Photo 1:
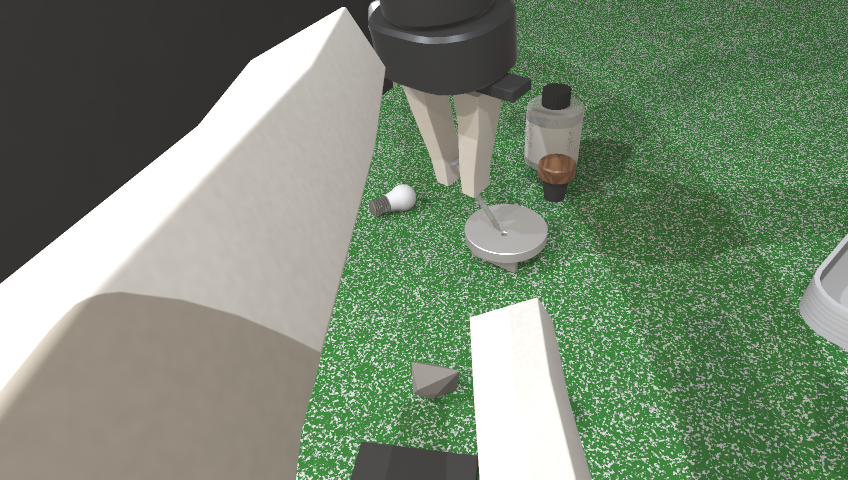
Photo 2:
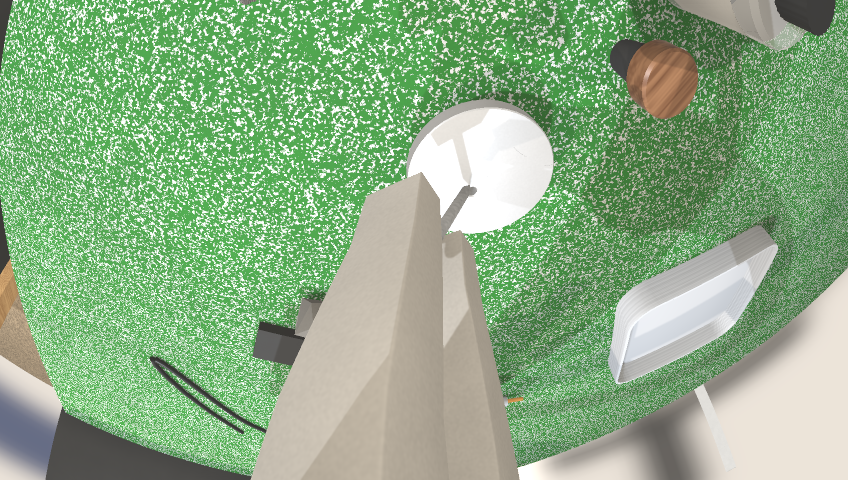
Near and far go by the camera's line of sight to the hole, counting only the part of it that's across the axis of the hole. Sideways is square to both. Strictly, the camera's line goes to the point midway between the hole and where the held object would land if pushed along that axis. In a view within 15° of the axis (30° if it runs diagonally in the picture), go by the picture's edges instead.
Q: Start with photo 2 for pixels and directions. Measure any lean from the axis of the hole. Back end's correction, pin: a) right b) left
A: a
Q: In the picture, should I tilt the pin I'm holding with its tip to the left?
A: Yes
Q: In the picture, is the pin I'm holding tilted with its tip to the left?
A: No
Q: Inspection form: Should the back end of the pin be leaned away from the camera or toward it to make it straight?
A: The back end should be leaned 23° away from the camera.
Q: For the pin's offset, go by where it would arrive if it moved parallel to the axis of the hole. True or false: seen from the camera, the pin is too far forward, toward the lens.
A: True
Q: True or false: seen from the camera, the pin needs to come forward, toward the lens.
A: False
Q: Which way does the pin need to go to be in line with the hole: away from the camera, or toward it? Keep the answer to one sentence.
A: It needs to go away from the camera.
